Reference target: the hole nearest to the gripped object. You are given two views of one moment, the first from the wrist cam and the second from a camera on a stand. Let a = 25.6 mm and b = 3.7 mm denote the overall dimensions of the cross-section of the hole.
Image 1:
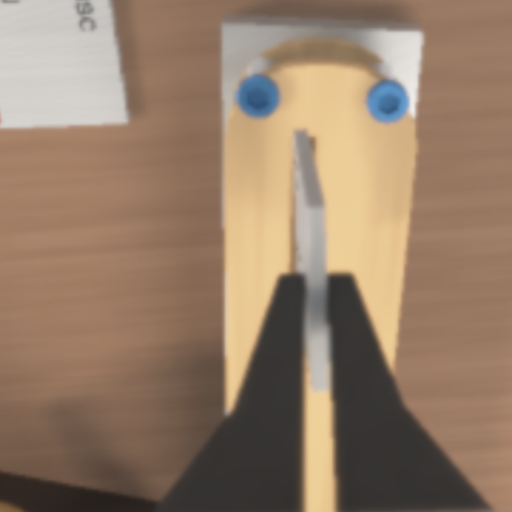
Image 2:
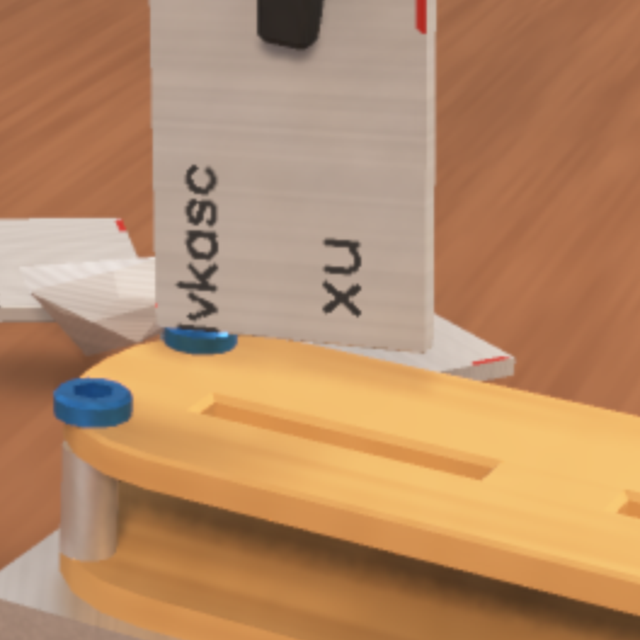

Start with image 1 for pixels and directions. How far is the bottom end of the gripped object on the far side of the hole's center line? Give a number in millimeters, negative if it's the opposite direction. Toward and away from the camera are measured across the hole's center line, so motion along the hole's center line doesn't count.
-5.0

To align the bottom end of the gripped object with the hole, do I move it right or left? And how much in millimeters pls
0.0 mm

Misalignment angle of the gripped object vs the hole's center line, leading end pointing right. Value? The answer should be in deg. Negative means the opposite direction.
-4

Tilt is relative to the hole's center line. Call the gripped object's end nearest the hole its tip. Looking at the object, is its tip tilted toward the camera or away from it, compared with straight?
away

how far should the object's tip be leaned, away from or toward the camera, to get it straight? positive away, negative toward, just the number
-5°

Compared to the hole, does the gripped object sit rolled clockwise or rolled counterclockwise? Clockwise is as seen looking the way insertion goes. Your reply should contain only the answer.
counterclockwise

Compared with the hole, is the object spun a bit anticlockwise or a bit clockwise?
anticlockwise
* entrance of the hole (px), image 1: (302,209)
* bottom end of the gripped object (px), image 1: (302,203)
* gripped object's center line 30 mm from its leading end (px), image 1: (317,295)
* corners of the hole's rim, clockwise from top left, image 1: (293,137), (316,138), (310,274), (289,274)
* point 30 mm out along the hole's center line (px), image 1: (301,314)
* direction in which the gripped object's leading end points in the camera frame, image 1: [-0.11, -0.32, 0.94]
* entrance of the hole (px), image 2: (341,434)
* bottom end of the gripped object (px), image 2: (291,337)
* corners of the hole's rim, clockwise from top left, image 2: (195,409), (214,395), (493,461), (476,476)
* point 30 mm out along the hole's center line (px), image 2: (365,89)
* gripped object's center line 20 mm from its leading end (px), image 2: (290,101)
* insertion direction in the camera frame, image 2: [-0.02, 0.94, 0.35]
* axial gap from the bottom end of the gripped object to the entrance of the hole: 7.7 mm
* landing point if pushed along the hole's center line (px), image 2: (286,422)
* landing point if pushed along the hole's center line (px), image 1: (302,182)

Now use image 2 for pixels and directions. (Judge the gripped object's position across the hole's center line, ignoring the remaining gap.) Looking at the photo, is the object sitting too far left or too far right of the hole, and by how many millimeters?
Too far left, 4.7 mm

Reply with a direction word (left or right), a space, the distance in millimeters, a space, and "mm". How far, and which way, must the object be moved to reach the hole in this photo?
right 4.7 mm

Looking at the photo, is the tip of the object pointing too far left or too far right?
It's pointing too far right.

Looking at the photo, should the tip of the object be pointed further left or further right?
It should be pointed further left.

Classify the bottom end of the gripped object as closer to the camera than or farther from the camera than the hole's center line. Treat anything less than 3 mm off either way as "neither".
neither

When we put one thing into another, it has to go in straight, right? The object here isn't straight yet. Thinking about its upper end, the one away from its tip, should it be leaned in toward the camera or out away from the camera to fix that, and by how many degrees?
In toward the camera, 5 degrees.
